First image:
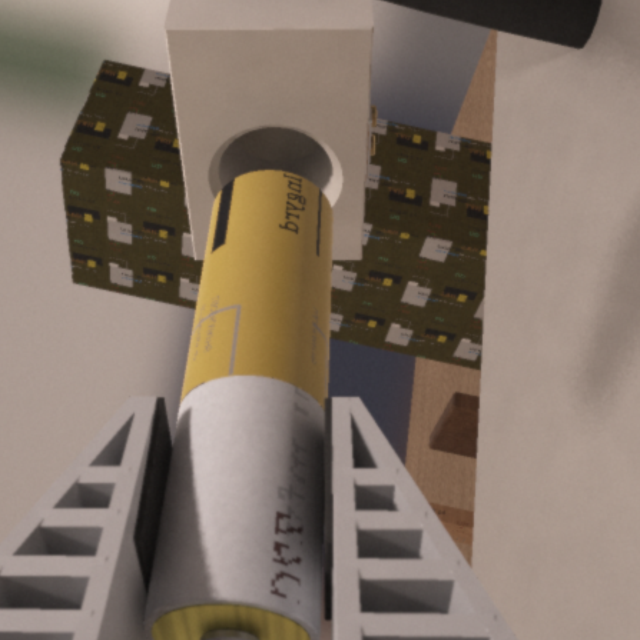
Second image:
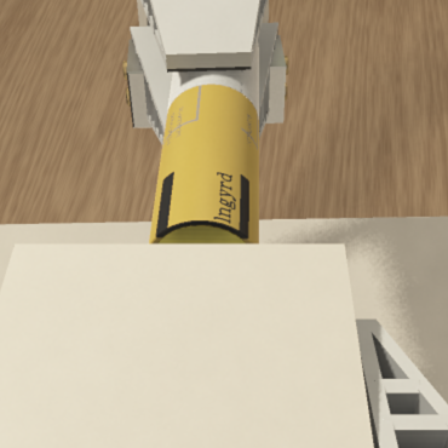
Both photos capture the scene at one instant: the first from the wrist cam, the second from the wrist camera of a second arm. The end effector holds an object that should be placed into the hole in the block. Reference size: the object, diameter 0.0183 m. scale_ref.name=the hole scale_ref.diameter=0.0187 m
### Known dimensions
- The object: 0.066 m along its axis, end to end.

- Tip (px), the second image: (203, 262)
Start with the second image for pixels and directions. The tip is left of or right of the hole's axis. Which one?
Left
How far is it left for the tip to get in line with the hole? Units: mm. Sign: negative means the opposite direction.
-2.1
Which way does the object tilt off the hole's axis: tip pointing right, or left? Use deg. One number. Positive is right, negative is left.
-0.9
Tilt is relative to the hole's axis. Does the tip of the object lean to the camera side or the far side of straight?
It leans to the far side, by 1.9°.
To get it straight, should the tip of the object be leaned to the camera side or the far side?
Lean it 1.9° to the camera side.
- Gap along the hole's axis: 11.1 mm
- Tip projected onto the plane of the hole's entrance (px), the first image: (275, 169)
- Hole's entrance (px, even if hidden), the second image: (214, 313)
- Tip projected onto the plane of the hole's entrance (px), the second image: (200, 313)
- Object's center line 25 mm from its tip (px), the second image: (209, 164)
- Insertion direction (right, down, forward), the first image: [0.02, -0.72, 0.70]
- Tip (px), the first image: (273, 215)
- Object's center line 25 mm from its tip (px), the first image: (260, 341)
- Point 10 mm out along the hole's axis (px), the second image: (216, 266)
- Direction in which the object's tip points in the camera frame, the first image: [0.05, -0.73, 0.68]
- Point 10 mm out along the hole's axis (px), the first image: (273, 221)
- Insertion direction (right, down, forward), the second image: [0.00, 0.68, -0.73]
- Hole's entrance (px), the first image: (275, 180)
